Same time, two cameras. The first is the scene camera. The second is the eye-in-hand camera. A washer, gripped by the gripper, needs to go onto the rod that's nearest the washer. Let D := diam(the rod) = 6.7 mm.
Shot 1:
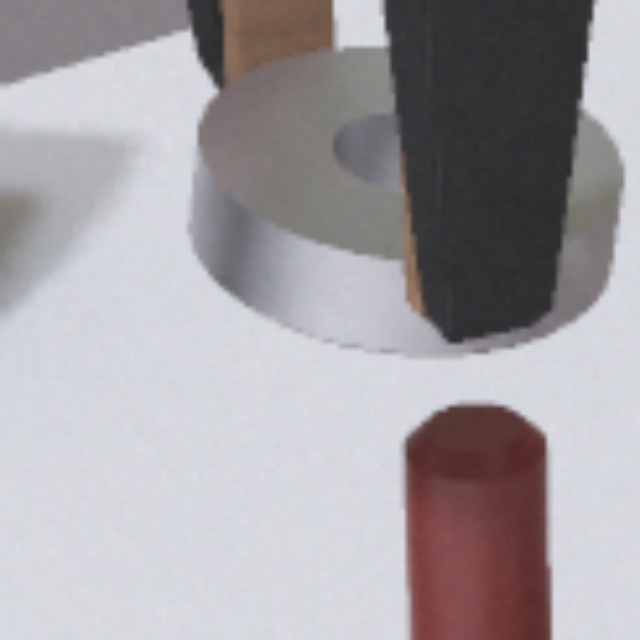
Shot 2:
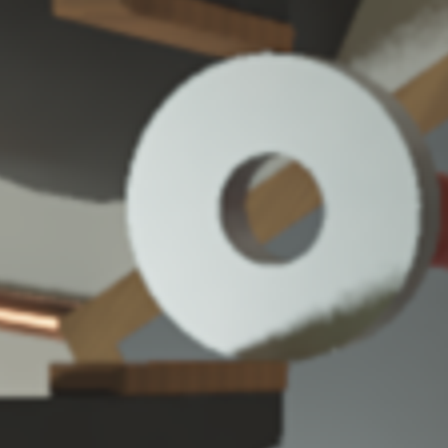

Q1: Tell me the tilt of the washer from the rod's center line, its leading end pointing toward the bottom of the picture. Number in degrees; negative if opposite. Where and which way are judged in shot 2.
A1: -5

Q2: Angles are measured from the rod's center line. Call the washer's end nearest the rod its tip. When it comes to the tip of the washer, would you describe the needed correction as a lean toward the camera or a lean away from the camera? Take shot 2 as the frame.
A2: Toward

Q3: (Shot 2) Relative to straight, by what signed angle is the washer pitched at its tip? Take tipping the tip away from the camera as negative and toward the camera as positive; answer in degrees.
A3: -7°

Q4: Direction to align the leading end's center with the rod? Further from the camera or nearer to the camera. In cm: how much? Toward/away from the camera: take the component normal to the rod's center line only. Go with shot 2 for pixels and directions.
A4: Nearer, 0.3 cm

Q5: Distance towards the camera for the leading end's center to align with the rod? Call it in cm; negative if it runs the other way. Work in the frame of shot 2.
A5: 0.3
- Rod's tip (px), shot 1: [474, 426]
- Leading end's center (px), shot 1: [400, 247]
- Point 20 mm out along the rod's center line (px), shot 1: [464, 37]
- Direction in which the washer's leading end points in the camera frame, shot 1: [-0.16, 0.86, 0.49]
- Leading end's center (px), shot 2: [298, 206]
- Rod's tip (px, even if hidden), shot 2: [408, 216]
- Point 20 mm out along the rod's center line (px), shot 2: [275, 199]
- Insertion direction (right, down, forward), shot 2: [0.34, 0.04, 0.94]
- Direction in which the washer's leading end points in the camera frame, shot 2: [0.24, -0.06, 0.97]
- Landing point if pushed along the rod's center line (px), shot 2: [363, 214]
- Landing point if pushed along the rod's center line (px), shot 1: [406, 440]

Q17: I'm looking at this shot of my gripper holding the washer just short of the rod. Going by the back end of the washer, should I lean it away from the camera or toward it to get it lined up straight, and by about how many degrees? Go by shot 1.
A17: Away from the camera, 3°

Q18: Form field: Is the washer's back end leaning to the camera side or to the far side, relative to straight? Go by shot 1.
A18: The back end leans 3° to the camera side.
